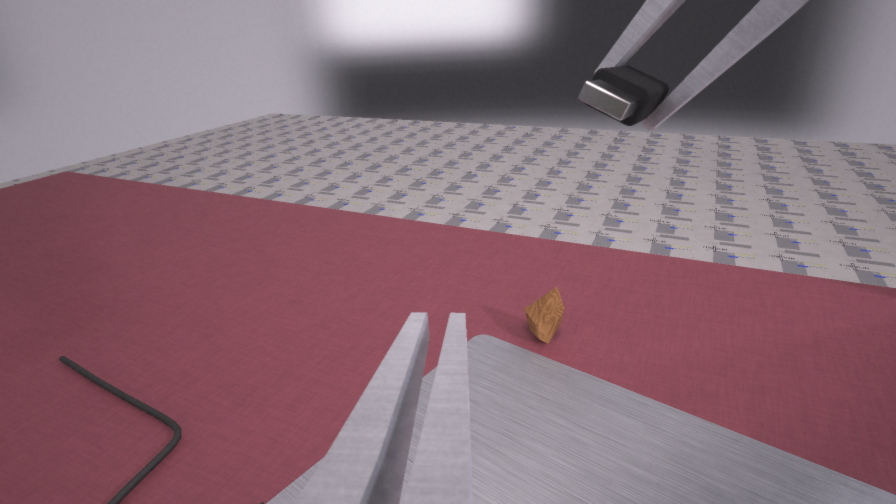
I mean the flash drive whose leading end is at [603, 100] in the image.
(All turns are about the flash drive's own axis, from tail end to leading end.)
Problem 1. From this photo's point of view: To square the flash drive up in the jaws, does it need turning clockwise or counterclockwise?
Clockwise
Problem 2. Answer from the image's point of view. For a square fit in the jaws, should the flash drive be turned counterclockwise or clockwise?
Clockwise
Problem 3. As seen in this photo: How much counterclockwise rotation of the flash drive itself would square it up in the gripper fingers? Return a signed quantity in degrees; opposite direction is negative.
-14
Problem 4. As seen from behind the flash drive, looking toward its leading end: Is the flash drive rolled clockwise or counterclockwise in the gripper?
Clockwise
